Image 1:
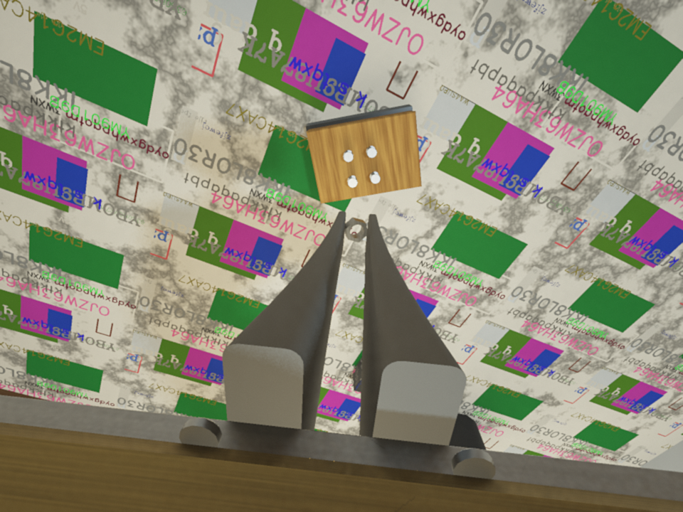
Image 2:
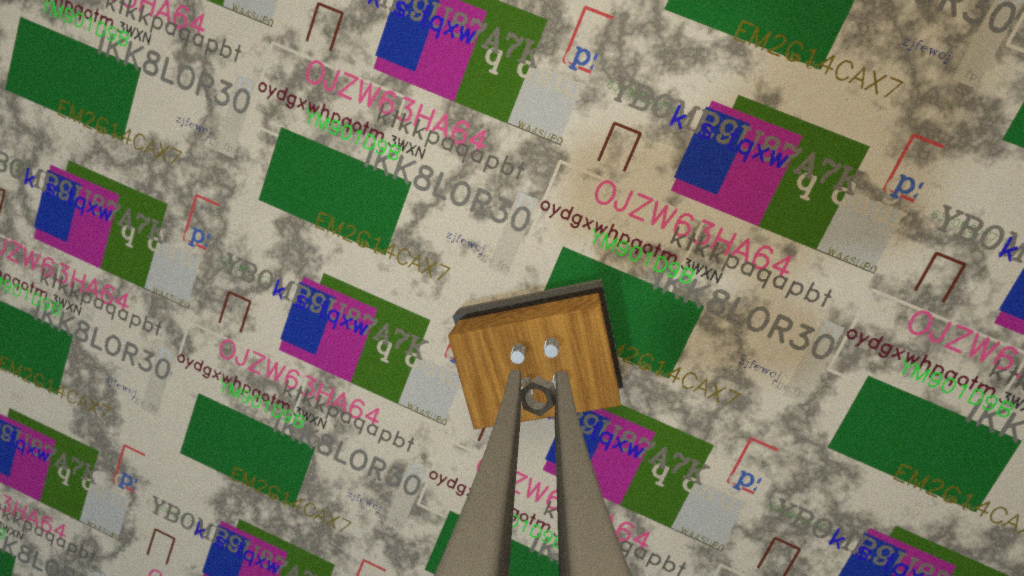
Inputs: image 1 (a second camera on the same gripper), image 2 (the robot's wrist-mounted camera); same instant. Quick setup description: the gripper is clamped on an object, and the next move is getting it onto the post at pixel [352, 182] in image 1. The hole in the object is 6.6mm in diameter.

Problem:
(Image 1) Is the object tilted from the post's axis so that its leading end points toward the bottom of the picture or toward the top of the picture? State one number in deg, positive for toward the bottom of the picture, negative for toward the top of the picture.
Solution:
-2

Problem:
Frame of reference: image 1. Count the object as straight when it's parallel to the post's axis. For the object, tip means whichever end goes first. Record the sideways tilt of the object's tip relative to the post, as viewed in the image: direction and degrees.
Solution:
Left, 14°

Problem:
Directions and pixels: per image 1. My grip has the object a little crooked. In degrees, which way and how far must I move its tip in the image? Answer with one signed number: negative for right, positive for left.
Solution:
-14°

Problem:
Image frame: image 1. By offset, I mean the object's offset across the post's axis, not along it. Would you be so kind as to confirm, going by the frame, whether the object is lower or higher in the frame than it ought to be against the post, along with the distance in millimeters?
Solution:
Lower, 9.0 mm

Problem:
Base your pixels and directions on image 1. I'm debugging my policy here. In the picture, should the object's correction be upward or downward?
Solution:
Upward

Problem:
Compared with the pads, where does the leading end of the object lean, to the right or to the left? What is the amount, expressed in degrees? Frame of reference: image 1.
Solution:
Left, 17°
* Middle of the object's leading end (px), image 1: (354, 227)
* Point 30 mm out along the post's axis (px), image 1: (353, 194)
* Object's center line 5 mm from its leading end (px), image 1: (357, 231)
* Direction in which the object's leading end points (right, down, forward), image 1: [-0.23, -0.42, 0.88]
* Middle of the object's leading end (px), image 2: (541, 392)
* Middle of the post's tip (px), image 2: (551, 351)
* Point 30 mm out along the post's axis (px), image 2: (546, 381)
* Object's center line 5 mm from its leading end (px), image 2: (536, 399)
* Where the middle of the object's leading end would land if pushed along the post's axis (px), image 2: (551, 330)
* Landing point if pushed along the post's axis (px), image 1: (351, 197)

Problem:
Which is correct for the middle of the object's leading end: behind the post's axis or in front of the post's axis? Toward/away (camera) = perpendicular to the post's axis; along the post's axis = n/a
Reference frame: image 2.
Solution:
In front

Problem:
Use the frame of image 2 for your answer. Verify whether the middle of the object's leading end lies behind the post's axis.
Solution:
No

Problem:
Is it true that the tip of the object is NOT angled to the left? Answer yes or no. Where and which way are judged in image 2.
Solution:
yes

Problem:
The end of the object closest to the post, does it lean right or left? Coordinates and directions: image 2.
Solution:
It leans right.
